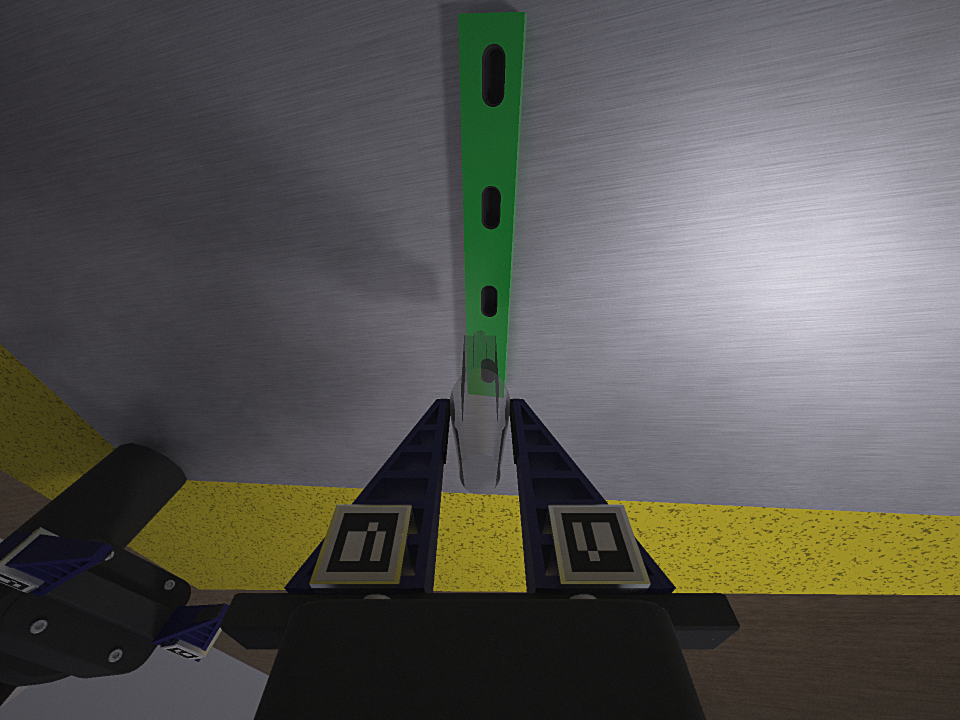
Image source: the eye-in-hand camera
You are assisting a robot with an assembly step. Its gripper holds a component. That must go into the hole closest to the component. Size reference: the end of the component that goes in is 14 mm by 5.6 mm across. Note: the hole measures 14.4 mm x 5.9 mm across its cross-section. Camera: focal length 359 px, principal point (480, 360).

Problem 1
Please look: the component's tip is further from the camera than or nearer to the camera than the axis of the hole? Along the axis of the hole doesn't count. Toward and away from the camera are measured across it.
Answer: further
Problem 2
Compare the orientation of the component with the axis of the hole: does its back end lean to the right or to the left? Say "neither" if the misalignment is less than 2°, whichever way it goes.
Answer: right
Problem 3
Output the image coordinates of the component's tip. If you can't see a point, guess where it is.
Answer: (480, 343)
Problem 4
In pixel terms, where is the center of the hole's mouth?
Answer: (489, 301)
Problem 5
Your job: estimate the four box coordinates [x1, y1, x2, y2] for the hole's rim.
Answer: [482, 287, 495, 315]
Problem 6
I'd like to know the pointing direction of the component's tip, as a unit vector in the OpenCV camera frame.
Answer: [0.00, -0.61, 0.79]
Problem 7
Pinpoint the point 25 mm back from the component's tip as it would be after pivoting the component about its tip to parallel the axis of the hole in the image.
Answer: (468, 381)
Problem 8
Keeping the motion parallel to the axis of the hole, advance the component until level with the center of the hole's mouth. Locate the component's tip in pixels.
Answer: (487, 317)
